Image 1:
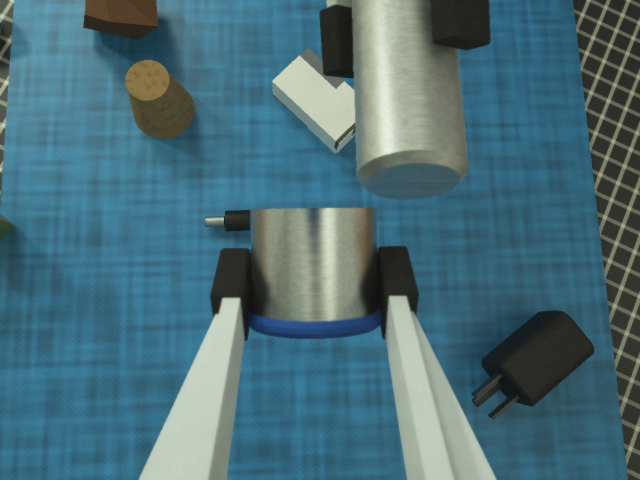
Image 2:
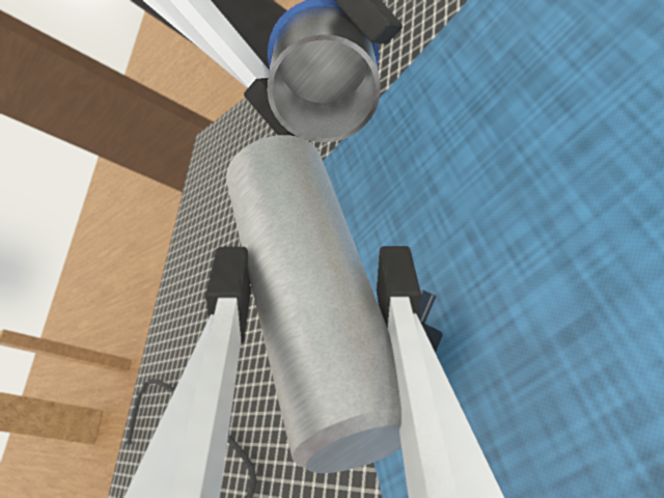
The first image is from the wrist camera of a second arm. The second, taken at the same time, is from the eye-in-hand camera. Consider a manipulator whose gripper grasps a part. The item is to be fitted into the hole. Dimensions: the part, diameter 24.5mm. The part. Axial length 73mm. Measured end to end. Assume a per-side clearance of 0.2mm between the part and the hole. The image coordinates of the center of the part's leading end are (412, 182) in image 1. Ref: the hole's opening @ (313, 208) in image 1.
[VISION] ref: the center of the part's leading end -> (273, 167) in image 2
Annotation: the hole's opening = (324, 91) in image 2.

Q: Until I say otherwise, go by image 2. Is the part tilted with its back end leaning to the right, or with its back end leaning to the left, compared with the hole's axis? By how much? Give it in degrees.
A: 16.1 degrees right
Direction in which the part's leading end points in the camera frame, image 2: [-0.27, -0.77, 0.58]
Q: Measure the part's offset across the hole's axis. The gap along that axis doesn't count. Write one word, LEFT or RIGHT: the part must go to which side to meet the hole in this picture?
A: RIGHT
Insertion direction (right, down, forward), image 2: [-0.01, -0.62, 0.78]
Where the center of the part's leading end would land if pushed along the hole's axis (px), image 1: (412, 207)
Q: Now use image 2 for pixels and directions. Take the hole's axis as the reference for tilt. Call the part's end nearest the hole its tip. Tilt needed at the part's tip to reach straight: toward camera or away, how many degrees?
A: Away, 13.2°
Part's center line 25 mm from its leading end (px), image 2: (296, 243)
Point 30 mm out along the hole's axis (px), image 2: (325, 153)
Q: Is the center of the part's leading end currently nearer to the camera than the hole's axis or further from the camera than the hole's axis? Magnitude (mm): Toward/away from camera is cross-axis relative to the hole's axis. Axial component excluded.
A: 18.8 mm further
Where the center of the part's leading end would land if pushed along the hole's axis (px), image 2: (274, 157)
